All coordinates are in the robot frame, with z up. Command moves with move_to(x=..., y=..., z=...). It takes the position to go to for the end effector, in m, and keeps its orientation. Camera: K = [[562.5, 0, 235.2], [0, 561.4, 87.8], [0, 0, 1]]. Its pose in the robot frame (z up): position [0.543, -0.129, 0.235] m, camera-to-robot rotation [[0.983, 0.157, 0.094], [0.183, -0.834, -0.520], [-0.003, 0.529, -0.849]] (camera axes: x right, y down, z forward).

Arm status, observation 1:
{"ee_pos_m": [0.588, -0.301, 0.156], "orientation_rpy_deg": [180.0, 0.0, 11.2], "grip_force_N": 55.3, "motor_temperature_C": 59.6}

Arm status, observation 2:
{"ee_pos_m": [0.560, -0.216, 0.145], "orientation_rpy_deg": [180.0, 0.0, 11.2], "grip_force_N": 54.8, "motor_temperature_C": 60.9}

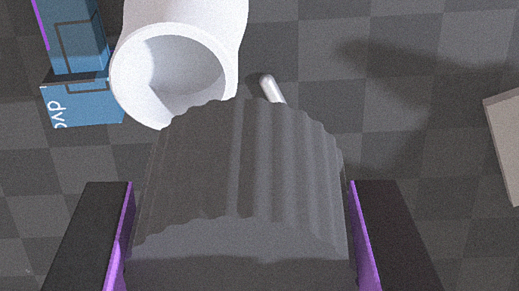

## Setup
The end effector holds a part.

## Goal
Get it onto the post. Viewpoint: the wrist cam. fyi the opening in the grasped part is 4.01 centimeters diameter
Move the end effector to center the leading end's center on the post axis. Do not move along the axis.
move_to(x=0.539, y=-0.221, z=0.145)
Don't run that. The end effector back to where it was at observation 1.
move_to(x=0.588, y=-0.301, z=0.156)
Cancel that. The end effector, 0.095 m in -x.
move_to(x=0.465, y=-0.216, z=0.145)
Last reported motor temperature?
60.9 C
